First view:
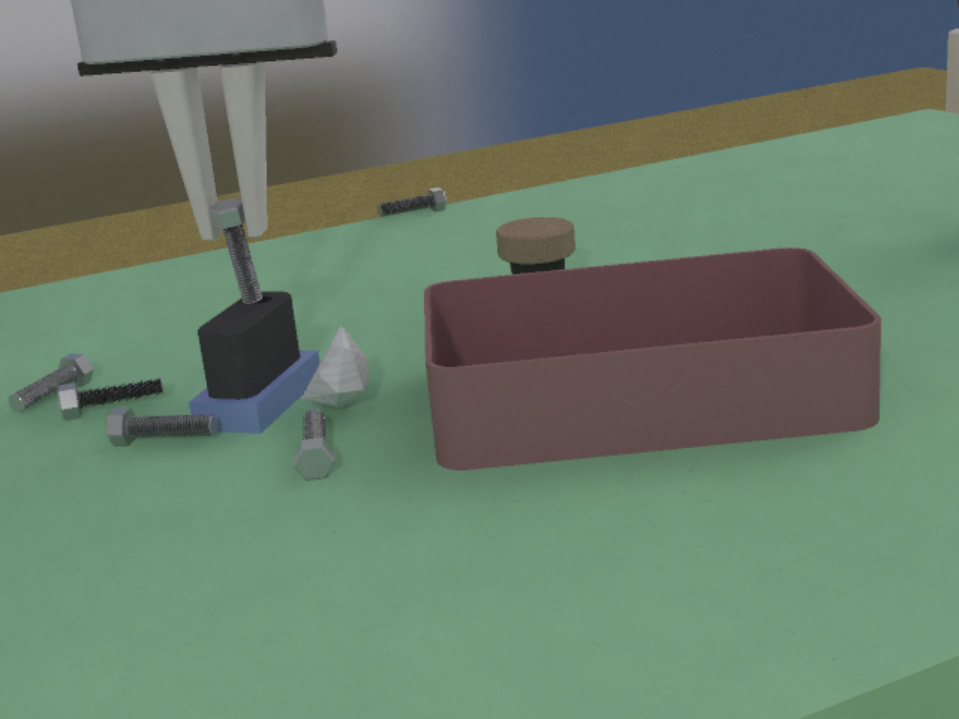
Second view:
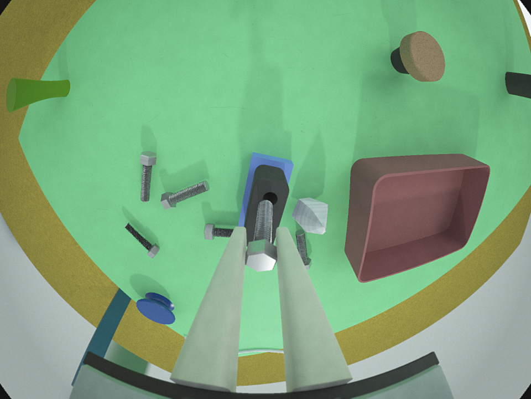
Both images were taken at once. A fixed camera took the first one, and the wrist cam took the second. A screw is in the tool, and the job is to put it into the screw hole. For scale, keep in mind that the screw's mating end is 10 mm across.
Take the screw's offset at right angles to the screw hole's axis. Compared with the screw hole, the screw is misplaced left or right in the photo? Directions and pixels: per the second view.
Left

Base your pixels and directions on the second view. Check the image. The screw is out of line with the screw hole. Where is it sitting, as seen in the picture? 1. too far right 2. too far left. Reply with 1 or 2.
2

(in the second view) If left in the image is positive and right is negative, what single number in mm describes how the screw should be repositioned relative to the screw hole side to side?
-3 mm

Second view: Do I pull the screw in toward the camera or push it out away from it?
Pull it in toward the camera, 4 mm.

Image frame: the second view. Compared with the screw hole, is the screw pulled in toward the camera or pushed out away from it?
Pushed out

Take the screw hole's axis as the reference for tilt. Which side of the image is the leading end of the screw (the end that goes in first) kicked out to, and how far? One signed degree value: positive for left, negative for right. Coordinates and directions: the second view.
-4.3°

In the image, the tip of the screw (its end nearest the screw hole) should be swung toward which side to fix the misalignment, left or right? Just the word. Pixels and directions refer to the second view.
left

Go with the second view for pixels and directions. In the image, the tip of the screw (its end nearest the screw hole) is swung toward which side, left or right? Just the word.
right

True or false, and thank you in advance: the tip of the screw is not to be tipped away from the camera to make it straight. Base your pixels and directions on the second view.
False

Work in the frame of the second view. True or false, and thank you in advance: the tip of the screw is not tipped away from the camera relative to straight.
True

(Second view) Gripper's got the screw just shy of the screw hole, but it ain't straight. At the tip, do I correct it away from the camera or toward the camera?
Away
